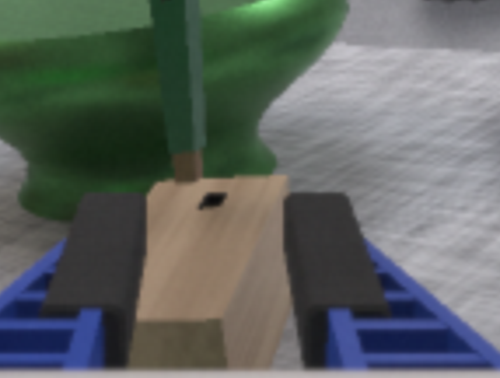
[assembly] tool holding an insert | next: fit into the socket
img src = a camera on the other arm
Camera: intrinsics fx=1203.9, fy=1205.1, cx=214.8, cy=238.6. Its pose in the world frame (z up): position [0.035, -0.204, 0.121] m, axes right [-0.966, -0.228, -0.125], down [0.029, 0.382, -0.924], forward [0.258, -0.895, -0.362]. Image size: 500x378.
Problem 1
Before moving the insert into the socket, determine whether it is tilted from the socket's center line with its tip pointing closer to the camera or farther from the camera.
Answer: Closer
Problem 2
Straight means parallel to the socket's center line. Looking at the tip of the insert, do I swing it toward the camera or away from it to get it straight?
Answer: Away
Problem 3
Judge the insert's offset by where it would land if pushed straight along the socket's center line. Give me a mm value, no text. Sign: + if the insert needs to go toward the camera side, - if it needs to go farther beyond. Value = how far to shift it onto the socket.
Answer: -3.5
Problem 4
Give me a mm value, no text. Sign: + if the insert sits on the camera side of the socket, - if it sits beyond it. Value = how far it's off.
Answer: 3.5
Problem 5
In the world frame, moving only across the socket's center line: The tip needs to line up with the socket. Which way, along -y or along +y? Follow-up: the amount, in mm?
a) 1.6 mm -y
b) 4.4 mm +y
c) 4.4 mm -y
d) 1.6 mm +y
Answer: c
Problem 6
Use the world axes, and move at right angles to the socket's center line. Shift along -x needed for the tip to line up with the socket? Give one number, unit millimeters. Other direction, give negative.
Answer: 2.3
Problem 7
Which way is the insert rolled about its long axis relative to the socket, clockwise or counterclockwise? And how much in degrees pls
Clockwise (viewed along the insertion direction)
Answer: Hard to tell from this view: probably between 7 degrees clockwise and 29 degrees counterclockwise. A closer look or another angle would help.
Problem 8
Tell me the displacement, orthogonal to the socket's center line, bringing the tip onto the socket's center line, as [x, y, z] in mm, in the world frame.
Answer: [-2.3, -4.4, 0.0]
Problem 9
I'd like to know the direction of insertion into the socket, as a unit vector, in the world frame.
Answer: [0.00, 0.00, -1.00]
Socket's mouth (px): [213, 200]
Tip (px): [190, 180]
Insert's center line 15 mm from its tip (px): [182, 91]
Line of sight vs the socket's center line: 71 degrees
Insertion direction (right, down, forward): [0.12, 0.92, 0.36]
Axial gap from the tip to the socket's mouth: 5.4 mm
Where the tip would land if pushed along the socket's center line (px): [194, 209]
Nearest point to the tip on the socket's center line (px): [209, 170]
